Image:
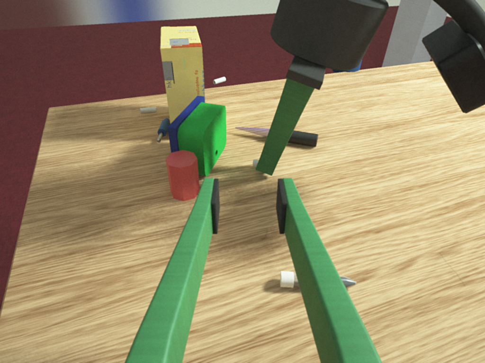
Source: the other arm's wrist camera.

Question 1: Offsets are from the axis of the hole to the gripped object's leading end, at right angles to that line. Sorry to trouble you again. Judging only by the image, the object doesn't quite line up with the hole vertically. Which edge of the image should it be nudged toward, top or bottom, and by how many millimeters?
Top, 2 mm
